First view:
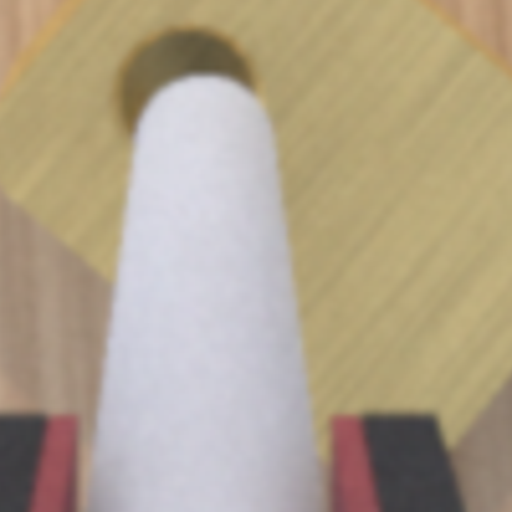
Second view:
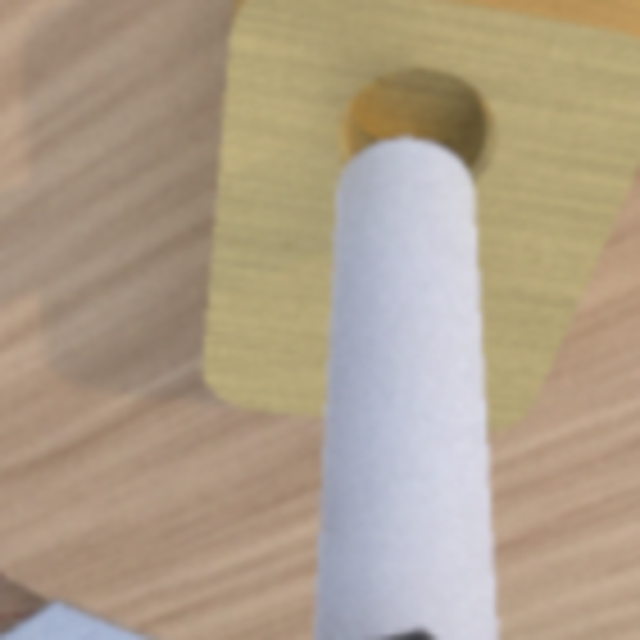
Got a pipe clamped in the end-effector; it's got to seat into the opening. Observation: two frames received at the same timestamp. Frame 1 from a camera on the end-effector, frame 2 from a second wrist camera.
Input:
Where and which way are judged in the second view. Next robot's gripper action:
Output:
Move the pipe 2 mm right and 3 mm towards the camera. Then slide it straight in.
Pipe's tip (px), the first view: (204, 144)
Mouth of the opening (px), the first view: (188, 102)
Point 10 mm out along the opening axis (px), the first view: (189, 127)
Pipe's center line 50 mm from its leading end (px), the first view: (204, 348)
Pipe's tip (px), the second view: (405, 198)
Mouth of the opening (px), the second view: (416, 141)
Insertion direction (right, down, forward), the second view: [-0.04, -0.83, 0.56]
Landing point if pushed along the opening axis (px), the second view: (403, 161)
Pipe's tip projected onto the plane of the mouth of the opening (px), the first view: (203, 125)

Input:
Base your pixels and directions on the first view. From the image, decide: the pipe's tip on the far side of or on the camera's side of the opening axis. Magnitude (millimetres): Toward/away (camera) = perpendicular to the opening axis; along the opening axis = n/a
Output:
Far side, 3 mm

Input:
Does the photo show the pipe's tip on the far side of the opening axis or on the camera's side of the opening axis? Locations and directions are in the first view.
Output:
Far side
